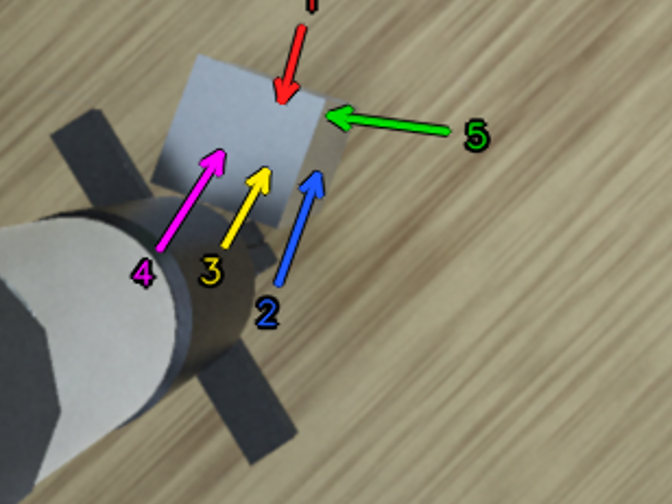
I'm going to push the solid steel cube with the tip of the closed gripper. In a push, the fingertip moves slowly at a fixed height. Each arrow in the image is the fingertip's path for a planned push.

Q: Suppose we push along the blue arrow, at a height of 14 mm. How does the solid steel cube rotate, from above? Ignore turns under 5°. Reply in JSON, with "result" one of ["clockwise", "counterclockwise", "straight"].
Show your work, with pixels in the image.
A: The push goes from (278, 283) to (317, 175).
In the image, it goes mostly up.
The center of mass is at (264, 141). Projected to the push's height, it's at (274, 141).
The push's line passes right of the center of mass.
Pushing up, right of the center of mass, turns it counterclockwise.
Answer: {"result": "counterclockwise"}
